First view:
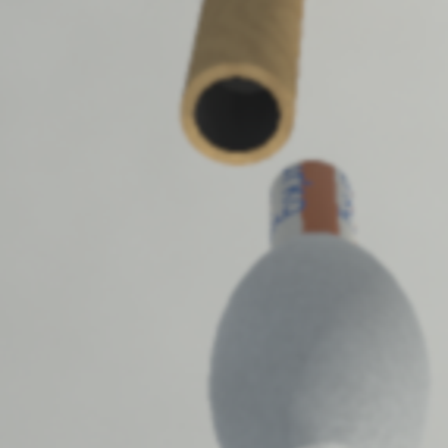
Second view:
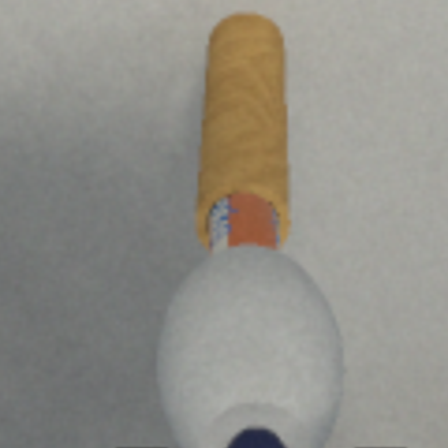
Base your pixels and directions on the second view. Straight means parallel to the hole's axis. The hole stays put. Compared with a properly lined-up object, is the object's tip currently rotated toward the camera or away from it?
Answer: The tip is rotated 4° away from the camera.

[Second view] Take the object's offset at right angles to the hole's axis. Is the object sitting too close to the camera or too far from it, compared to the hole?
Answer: Too close

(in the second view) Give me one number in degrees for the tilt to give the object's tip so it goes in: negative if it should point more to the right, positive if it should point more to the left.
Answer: -2°

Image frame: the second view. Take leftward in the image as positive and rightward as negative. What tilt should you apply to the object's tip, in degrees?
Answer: -2°
